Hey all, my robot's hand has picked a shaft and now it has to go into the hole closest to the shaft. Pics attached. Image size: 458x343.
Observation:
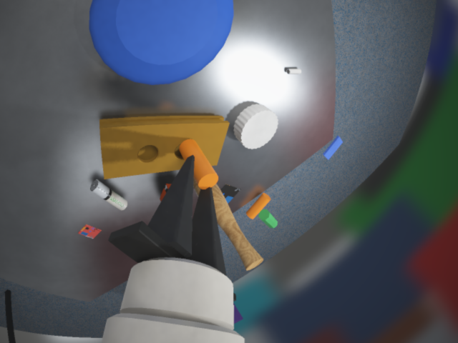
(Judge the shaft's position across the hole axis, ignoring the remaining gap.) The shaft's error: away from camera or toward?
Toward the camera.

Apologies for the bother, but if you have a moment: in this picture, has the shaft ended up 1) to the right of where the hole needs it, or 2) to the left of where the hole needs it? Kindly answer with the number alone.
1

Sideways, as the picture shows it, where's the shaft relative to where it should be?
Too far right

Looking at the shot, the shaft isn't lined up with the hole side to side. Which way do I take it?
Left
